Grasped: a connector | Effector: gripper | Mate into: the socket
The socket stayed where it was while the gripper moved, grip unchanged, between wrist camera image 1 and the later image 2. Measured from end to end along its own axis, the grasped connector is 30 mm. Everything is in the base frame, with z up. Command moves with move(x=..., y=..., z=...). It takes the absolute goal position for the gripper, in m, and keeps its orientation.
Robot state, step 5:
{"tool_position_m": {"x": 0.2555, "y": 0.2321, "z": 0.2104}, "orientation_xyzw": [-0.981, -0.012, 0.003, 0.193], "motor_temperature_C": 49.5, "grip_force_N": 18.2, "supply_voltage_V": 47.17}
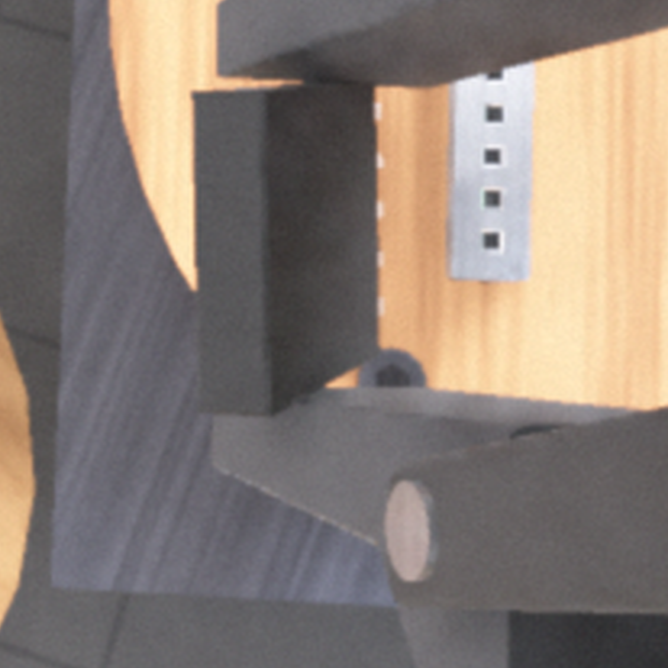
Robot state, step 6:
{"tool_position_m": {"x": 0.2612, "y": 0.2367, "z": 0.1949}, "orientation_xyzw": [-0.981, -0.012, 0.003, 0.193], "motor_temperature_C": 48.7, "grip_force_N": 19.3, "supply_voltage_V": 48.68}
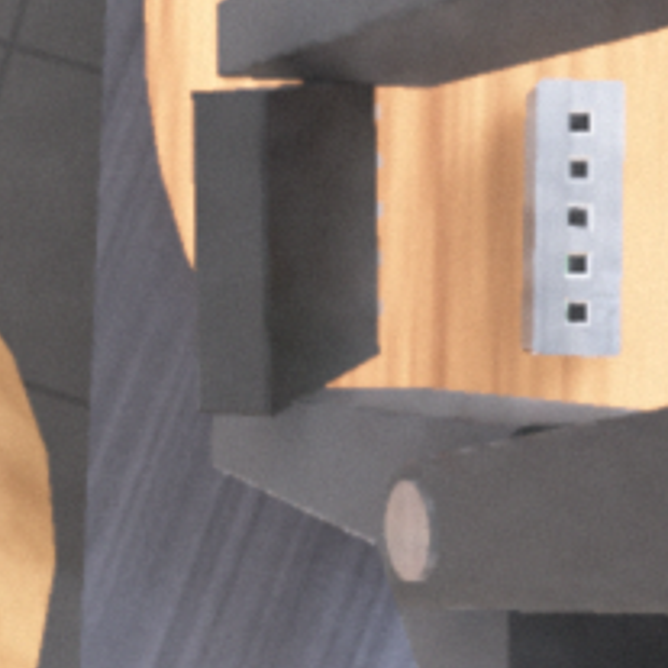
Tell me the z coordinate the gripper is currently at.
0.1949 m
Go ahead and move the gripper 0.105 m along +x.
move(x=0.3662, y=0.2367, z=0.1949)
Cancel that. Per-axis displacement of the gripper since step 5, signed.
{"x": 0.0057, "y": 0.0046, "z": -0.0155}
